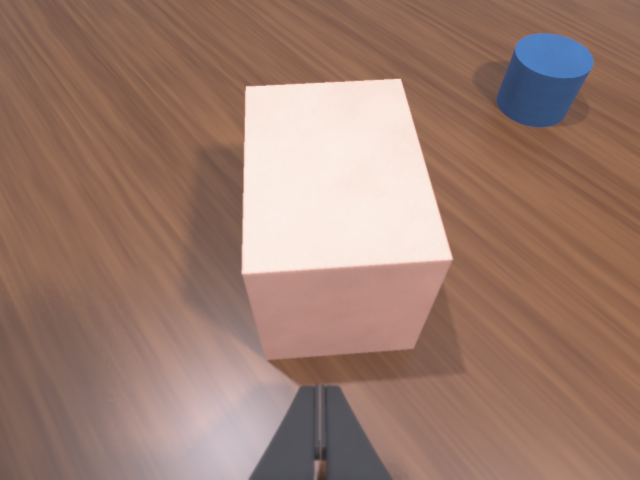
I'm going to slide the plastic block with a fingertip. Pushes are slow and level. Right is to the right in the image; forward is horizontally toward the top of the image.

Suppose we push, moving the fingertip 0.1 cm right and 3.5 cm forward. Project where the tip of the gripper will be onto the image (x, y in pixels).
[324, 282]

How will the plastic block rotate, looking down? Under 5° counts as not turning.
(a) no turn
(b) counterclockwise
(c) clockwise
a
